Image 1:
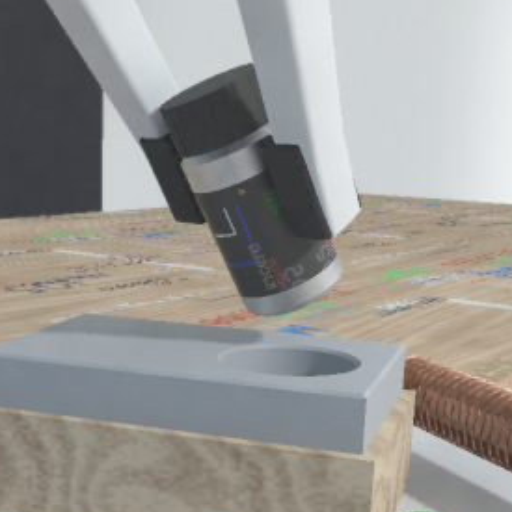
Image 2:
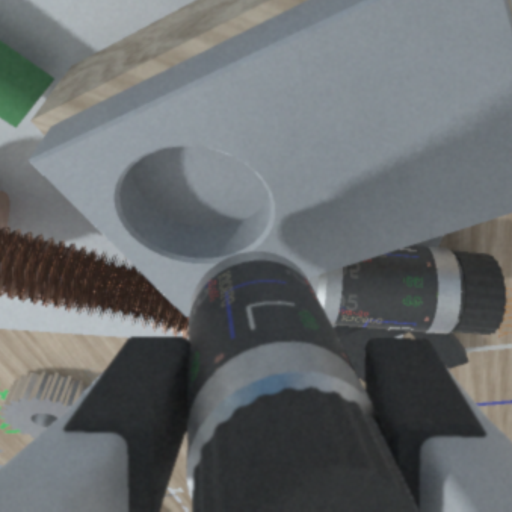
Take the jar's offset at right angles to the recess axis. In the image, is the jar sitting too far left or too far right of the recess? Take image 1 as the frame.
Right

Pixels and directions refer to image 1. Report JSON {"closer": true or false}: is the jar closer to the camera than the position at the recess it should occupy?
{"closer": false}

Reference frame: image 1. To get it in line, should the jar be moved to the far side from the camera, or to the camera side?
To the camera side, 19.9 mm.

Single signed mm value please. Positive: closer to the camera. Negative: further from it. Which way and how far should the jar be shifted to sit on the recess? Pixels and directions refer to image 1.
19.9

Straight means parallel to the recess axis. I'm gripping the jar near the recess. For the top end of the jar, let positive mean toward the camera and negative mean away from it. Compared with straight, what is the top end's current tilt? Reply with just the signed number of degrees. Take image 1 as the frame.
13

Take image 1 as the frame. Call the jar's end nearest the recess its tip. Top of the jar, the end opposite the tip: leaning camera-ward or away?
Camera-ward

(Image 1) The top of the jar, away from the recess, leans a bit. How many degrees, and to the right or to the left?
25° to the left
